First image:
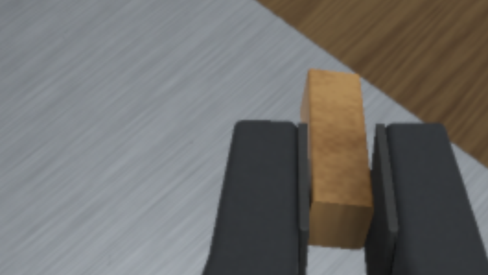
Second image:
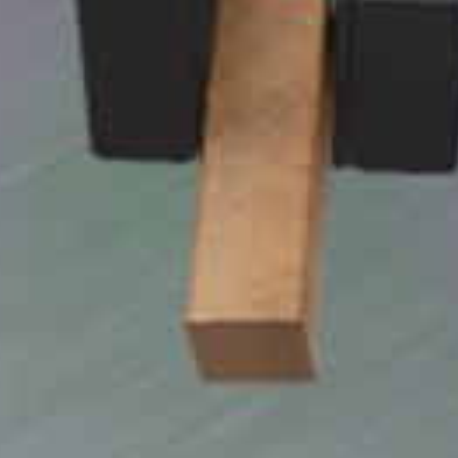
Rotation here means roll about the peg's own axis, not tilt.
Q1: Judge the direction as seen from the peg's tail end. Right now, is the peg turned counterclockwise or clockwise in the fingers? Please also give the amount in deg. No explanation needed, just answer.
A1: Clockwise, 7.2 deg
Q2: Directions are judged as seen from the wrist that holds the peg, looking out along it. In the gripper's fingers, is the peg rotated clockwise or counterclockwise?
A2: Clockwise
